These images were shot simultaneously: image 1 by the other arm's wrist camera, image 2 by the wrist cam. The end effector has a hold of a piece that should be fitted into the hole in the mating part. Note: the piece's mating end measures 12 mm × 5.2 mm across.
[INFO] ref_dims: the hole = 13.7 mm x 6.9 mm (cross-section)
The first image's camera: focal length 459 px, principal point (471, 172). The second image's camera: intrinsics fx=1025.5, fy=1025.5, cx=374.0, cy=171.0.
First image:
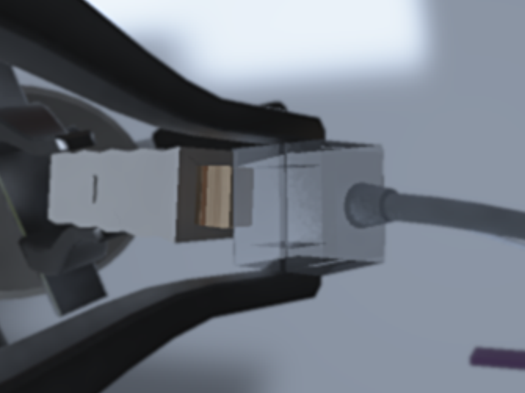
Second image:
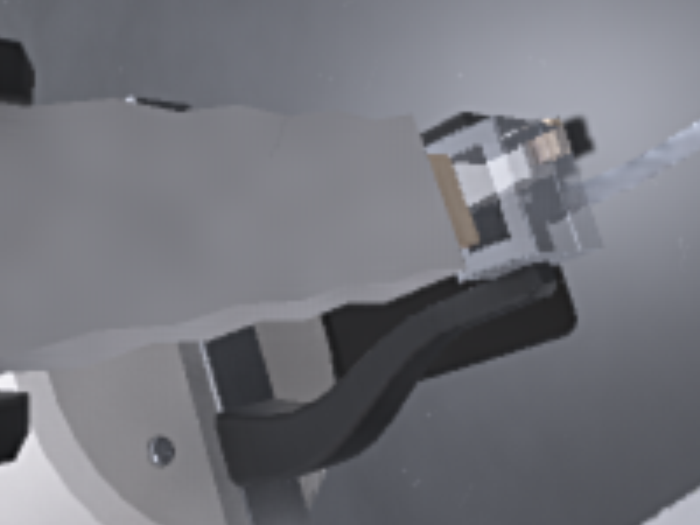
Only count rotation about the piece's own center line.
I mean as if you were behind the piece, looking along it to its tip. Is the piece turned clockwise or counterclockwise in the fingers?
Counterclockwise
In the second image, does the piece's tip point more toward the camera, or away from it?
Away
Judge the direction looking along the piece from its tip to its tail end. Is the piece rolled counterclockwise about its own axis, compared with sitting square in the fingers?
No
